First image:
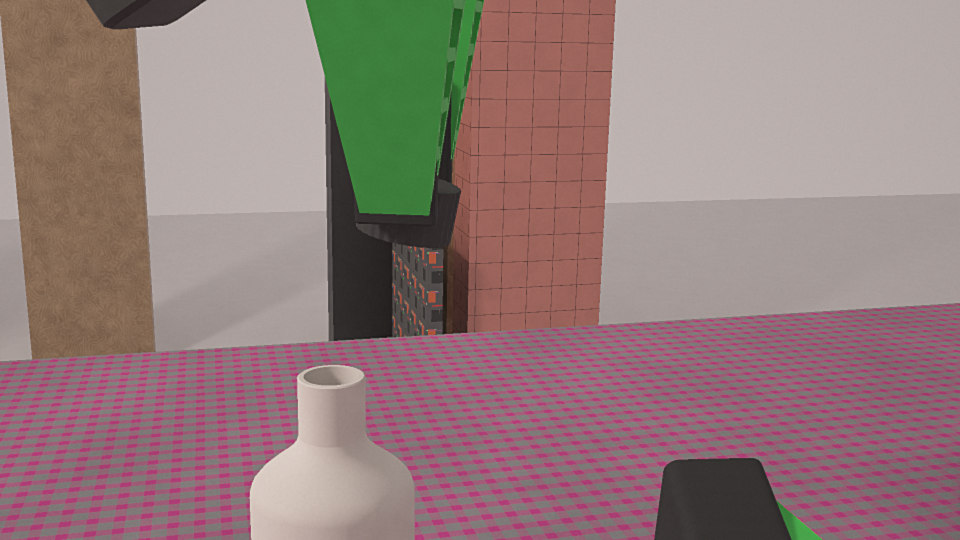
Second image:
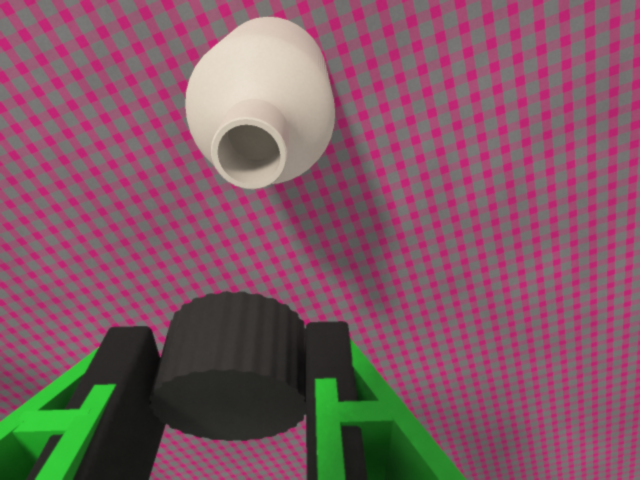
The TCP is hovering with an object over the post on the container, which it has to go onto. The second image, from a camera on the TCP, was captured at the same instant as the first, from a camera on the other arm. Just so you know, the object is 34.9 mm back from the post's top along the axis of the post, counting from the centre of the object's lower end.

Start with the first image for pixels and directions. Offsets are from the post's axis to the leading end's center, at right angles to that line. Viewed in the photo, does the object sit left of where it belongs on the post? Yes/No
No
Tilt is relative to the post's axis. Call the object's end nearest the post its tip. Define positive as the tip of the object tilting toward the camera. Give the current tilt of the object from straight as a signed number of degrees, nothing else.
-2
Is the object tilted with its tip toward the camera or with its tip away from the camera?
It's tilted 2° with its tip away from the camera.
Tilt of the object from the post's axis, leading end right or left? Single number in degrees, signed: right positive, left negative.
-11
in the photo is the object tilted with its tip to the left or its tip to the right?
left
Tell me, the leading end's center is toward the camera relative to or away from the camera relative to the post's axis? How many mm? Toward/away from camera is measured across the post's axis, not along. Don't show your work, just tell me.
2.6 mm toward
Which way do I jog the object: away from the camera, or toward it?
away
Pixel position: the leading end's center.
(403, 233)
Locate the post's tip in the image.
(331, 375)
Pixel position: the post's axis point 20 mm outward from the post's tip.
(330, 294)
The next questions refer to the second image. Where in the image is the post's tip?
(249, 155)
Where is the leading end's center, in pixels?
(239, 334)
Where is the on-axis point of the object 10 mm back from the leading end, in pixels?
(232, 393)
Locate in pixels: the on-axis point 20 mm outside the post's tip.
(236, 198)
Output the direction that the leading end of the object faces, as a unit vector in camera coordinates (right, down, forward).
[-0.03, -0.68, 0.73]
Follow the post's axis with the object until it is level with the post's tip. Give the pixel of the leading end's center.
(259, 225)
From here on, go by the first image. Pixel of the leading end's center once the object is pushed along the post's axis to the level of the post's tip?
(402, 378)
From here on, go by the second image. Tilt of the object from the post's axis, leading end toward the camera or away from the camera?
Toward
